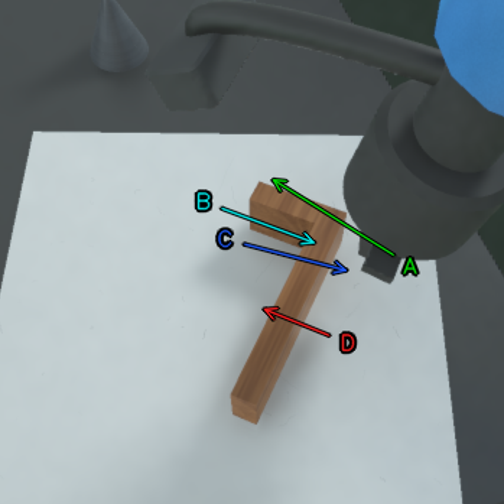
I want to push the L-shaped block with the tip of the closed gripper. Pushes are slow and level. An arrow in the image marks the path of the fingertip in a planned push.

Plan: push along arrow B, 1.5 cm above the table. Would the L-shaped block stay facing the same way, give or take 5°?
No
